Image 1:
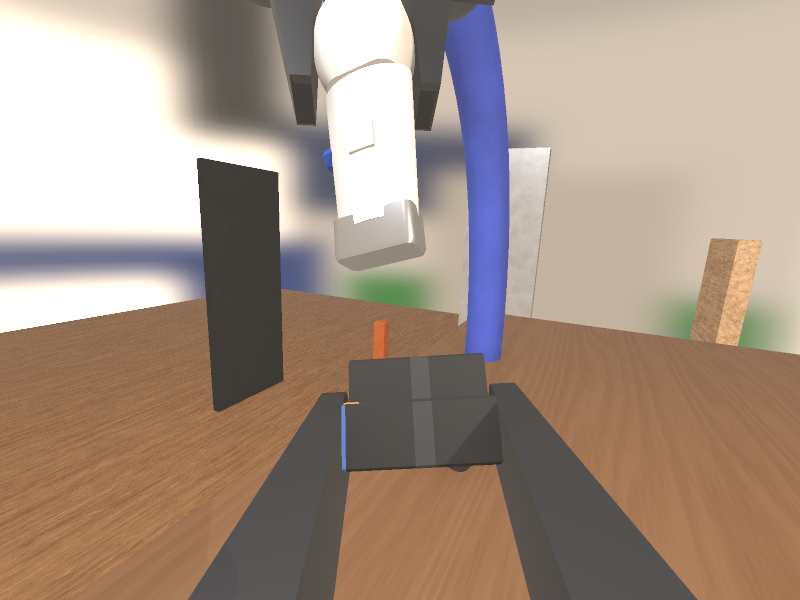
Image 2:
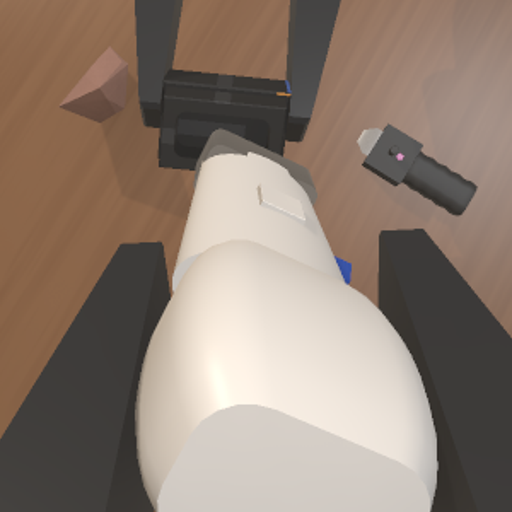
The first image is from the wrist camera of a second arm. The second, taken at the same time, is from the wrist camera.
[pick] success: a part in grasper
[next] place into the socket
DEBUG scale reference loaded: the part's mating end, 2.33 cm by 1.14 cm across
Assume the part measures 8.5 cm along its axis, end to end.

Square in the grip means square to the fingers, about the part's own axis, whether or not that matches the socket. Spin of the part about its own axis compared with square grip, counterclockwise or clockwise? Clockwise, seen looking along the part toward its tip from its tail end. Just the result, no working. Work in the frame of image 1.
Clockwise
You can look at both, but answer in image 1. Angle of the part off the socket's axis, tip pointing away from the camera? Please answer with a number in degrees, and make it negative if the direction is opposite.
1
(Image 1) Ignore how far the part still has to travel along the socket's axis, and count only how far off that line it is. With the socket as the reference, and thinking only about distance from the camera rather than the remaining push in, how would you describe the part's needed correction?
Further from the camera
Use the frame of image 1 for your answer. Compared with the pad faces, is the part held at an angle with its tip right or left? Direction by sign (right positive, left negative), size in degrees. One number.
2
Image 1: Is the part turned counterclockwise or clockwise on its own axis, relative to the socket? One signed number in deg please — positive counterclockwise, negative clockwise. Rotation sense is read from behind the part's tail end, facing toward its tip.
-21
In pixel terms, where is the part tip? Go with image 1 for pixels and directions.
(381, 258)
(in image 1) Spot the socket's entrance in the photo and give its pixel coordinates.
(416, 361)
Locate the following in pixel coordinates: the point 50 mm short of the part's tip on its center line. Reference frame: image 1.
(368, 100)
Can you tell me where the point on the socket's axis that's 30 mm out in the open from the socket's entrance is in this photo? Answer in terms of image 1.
(409, 253)
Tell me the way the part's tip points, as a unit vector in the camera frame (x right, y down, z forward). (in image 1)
[0.09, 0.97, -0.24]
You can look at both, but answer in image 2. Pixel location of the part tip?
(253, 169)
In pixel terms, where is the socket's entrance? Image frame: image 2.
(221, 138)
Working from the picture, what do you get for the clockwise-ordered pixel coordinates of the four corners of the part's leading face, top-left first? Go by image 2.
(217, 126), (310, 169), (287, 212), (195, 169)
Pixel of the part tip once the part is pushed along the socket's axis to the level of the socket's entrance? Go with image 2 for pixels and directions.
(252, 129)
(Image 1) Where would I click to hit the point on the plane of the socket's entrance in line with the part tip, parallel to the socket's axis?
(385, 361)
